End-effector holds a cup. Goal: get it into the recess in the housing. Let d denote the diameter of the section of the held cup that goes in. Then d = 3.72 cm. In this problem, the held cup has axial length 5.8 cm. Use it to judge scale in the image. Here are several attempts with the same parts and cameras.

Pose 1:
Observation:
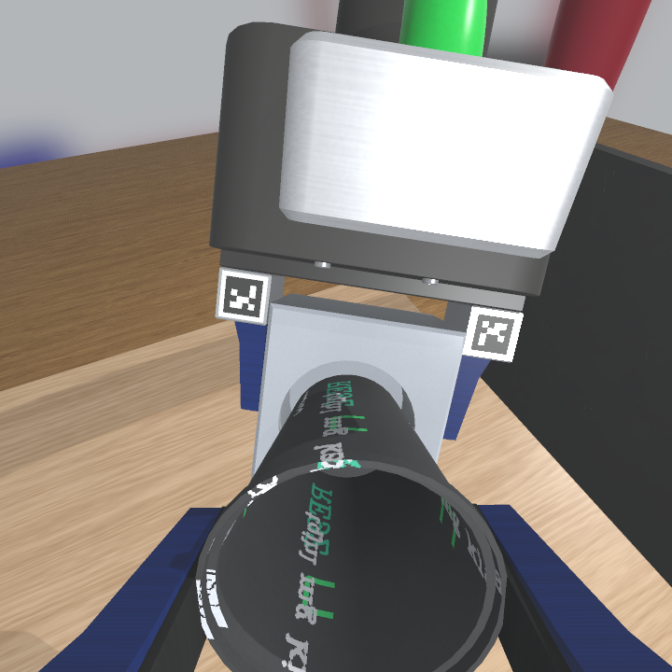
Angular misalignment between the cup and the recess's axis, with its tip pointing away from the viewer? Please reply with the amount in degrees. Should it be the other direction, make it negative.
0

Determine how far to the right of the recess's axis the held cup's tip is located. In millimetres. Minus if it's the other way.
0.0

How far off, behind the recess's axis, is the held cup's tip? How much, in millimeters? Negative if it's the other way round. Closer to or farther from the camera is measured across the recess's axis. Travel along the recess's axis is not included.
0.0

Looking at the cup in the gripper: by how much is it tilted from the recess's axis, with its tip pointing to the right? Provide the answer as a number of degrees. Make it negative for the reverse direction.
0
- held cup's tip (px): (346, 428)
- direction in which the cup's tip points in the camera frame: [0.02, -0.19, 0.98]

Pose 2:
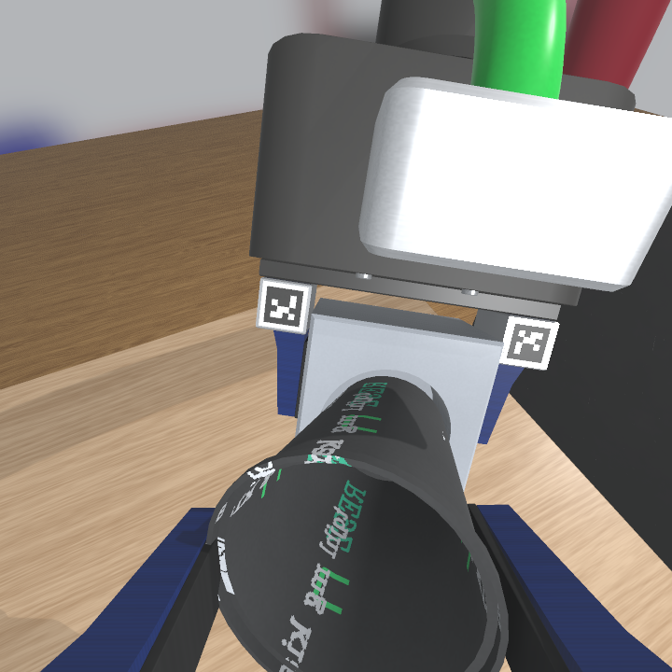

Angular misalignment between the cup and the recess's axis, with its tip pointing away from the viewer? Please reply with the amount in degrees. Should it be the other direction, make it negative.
6

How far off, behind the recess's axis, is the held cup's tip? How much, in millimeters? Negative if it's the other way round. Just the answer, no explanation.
-3.5

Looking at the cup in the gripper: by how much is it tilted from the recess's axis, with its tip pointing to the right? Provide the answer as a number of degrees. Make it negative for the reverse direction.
14
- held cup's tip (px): (385, 430)
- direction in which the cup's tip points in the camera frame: [0.27, -0.18, 0.95]

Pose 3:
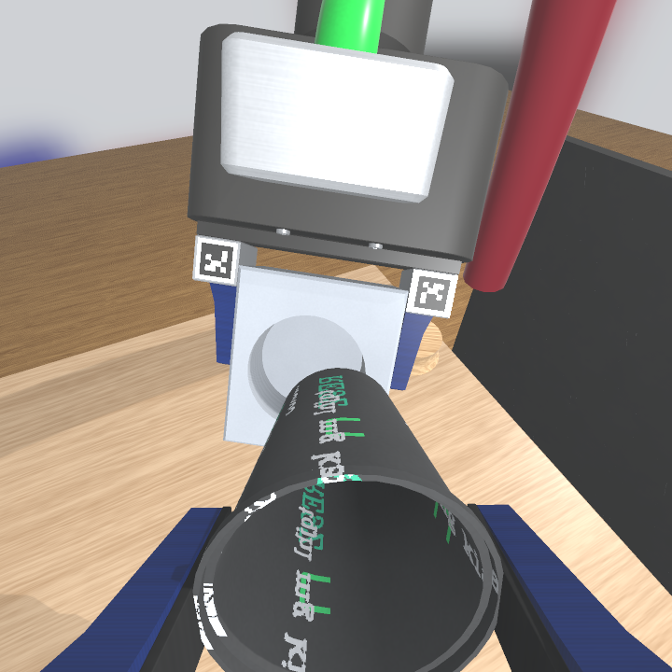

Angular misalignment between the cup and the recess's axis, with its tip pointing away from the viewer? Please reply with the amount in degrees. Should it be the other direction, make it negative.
-3

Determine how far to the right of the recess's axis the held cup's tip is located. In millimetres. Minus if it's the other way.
13.9

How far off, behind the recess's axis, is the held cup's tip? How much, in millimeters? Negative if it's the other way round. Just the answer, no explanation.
6.9

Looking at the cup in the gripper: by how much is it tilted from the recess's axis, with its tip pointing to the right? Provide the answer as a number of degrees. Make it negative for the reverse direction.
-4
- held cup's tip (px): (337, 420)
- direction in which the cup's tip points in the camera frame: [-0.03, -0.26, 0.97]

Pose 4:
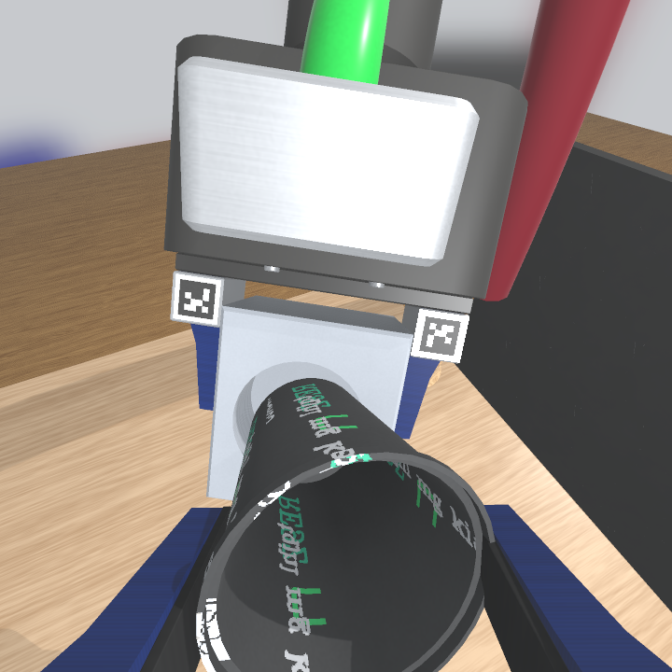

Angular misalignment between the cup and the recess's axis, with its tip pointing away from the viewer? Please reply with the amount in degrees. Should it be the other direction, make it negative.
5

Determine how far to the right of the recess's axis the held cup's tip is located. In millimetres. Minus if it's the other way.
3.6

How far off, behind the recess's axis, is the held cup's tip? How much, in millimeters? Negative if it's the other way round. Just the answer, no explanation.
-1.1

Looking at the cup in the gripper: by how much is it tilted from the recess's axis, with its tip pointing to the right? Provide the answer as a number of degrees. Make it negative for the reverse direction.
-14
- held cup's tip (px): (308, 432)
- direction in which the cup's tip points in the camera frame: [-0.23, -0.17, 0.96]

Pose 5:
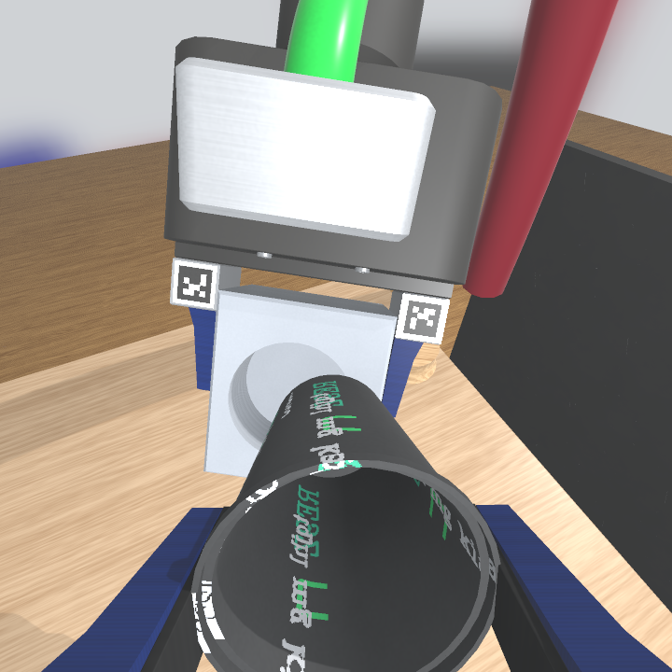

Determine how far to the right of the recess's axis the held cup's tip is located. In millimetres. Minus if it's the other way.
15.9

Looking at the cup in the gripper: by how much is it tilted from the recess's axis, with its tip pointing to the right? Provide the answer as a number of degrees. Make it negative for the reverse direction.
-5
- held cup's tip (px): (331, 428)
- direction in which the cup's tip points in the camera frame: [-0.07, -0.19, 0.98]

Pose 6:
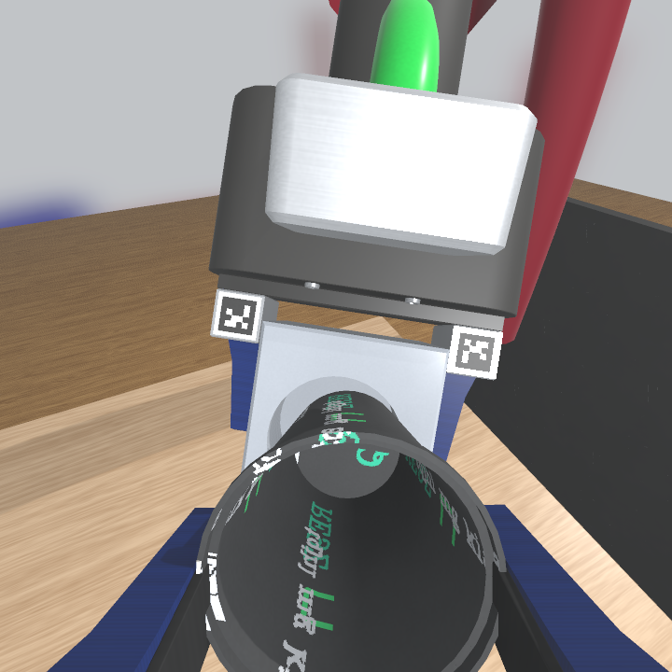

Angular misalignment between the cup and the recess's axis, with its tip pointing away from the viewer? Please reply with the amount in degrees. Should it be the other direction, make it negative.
0

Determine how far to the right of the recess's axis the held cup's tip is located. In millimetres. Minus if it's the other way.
4.1

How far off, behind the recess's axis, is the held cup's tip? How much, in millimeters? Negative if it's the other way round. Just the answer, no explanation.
0.3

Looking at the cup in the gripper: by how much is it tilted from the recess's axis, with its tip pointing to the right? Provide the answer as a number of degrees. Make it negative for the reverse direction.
0
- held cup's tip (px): (346, 445)
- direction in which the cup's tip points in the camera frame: [0.02, -0.04, 1.00]

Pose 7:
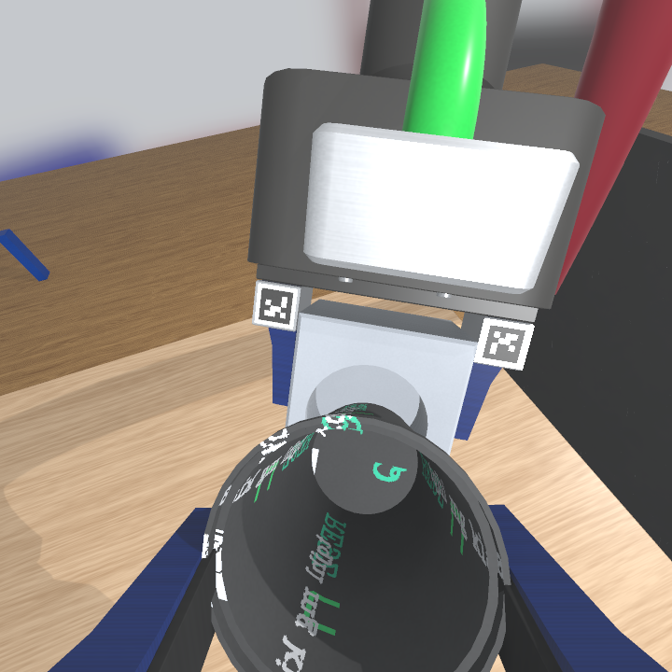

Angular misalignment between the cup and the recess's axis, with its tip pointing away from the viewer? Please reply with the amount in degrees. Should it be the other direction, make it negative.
16

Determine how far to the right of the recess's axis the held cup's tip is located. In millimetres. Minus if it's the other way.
0.4

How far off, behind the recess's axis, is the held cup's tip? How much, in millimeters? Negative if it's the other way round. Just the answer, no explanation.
5.2

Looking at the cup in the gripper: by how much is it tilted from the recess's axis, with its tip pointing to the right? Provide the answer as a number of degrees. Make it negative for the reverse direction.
1
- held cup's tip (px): (363, 458)
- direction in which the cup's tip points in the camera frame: [0.12, 0.06, 0.99]

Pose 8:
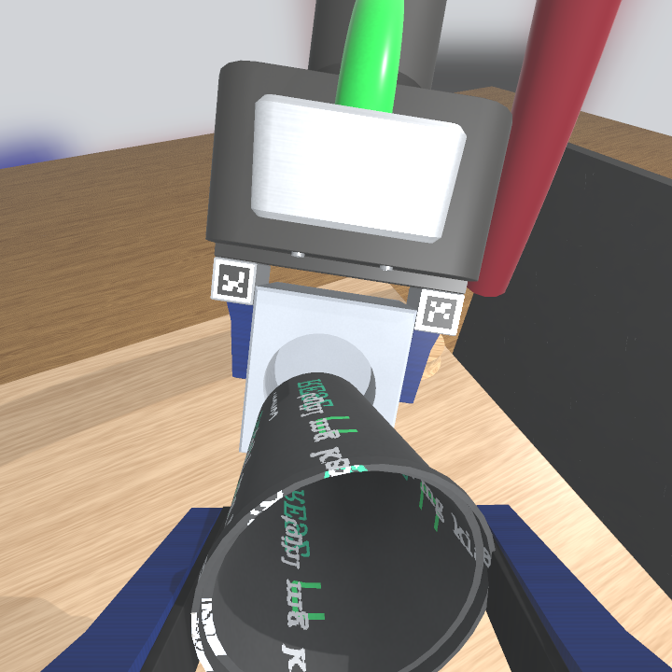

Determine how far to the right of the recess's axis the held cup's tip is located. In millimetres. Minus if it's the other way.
0.8

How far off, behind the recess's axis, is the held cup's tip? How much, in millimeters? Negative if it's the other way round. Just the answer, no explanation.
2.9

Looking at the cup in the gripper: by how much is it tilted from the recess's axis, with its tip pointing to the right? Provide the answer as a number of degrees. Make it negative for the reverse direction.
-11
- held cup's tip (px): (314, 425)
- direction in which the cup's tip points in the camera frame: [-0.18, -0.22, 0.96]
